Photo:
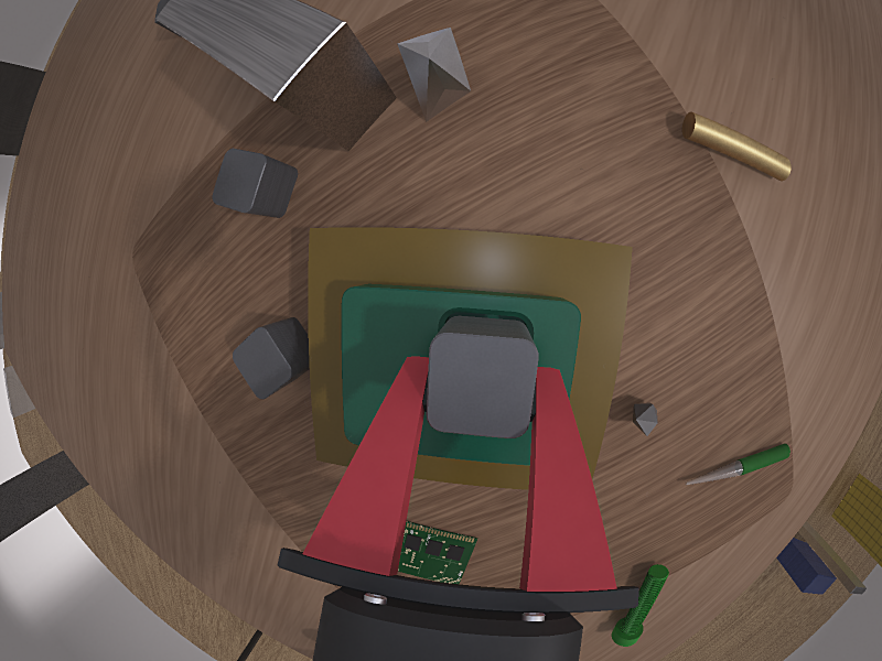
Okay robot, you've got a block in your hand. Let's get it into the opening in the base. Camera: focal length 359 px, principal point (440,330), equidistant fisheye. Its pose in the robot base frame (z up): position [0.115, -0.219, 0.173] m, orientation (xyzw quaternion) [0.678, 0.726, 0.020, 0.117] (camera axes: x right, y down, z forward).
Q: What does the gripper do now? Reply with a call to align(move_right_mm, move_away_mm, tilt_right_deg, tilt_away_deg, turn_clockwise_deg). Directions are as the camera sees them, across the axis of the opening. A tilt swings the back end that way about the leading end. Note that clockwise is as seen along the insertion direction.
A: align(-0.3, 0.0, 0, 0, 0)

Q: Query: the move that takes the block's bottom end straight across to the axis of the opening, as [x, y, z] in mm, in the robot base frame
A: [0.0, -0.3, 0.0]

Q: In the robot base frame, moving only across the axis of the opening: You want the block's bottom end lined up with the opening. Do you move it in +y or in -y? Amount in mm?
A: 0 mm

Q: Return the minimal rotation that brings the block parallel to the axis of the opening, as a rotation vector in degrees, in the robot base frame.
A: [0, 0, 0]

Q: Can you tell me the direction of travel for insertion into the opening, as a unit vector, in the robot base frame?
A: [0.00, 0.00, -1.00]
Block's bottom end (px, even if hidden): (484,358)
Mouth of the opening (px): (483,356)
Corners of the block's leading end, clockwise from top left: (446,315), (528,322), (519,399), (442,392)
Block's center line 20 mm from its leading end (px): (482,375)
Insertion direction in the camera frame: [0.14, -0.19, 0.97]
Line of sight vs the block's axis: 15°
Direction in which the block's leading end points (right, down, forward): [0.15, -0.19, 0.97]
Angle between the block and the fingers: 42°
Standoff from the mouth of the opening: 3 mm
